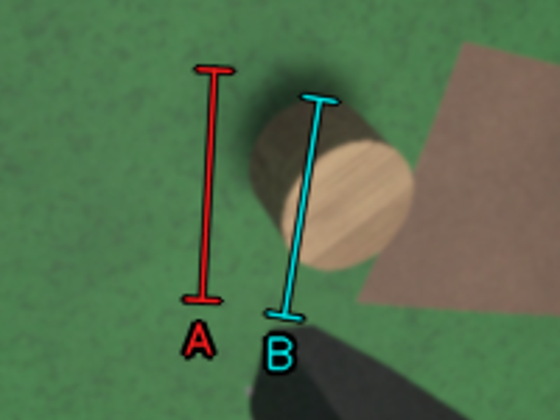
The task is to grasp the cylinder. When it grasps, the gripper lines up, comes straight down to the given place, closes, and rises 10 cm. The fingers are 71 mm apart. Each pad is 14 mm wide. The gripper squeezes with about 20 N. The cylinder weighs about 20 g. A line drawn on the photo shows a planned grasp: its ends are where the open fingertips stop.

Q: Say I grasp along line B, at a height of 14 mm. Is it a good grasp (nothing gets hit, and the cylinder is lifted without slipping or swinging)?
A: Yes
